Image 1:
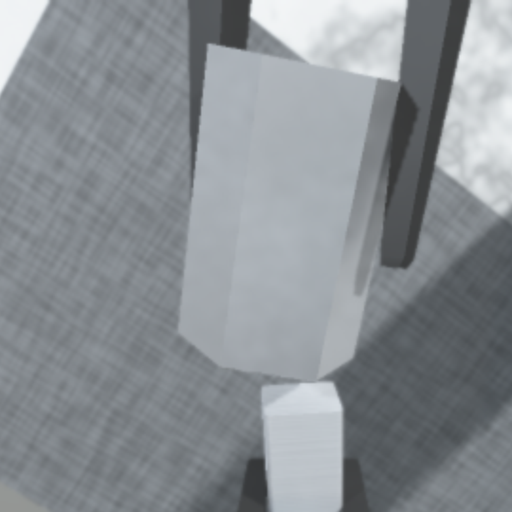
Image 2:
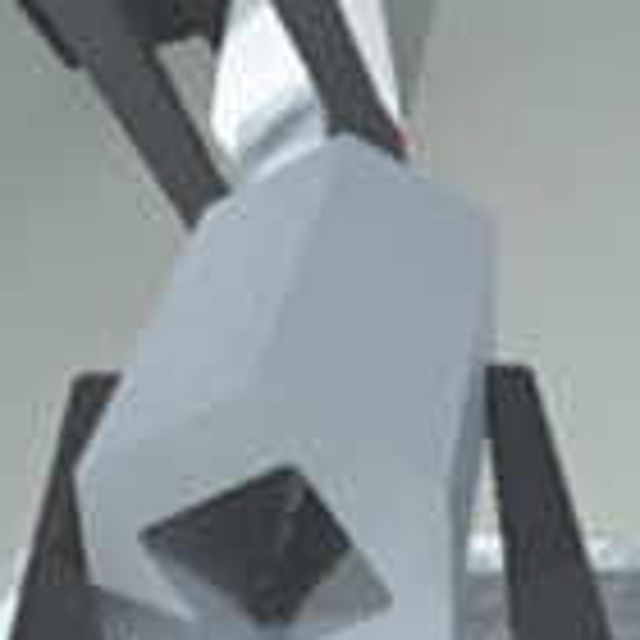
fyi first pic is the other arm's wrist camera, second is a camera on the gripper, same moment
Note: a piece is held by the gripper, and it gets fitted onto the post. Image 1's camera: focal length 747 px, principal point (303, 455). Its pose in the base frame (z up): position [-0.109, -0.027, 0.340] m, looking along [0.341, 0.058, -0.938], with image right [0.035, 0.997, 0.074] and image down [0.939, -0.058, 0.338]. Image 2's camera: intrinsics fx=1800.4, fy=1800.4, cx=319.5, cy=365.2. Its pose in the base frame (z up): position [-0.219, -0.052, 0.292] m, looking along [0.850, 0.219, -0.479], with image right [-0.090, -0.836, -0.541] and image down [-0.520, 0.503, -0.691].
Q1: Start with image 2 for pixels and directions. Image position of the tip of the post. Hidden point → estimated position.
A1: (312, 290)
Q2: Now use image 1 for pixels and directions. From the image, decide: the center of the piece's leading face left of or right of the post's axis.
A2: left
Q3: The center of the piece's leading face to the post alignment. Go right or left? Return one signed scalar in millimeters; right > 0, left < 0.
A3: +5.3
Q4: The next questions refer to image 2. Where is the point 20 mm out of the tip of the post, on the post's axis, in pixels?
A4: (314, 382)
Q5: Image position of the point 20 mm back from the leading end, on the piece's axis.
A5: (315, 407)
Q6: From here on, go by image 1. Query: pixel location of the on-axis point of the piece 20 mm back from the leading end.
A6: (287, 219)
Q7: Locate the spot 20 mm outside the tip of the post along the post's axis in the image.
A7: (297, 280)
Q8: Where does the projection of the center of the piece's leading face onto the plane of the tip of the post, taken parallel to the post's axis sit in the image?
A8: (269, 404)
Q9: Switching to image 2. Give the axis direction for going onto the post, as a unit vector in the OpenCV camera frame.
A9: [-0.01, -0.42, 0.91]
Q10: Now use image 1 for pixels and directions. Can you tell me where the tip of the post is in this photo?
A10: (300, 398)
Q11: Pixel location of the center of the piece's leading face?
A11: (266, 346)
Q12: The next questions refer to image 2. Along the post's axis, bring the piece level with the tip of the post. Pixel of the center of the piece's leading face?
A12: (350, 243)
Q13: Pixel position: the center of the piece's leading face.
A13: (353, 284)
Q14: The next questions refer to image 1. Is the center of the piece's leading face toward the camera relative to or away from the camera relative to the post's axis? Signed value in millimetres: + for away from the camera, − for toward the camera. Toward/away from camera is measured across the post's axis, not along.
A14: -2.2
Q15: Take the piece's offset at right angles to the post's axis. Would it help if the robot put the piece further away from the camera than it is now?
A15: Yes
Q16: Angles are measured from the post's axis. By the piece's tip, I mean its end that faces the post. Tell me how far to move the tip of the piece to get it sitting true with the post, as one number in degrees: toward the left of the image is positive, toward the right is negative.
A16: -12°
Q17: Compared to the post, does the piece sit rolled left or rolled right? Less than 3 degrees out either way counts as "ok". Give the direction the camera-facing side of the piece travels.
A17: ok
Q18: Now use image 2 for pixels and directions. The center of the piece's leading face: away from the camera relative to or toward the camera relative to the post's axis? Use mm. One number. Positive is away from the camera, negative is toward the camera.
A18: -4.4
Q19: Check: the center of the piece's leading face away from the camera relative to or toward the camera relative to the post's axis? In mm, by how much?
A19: toward, 4.4 mm
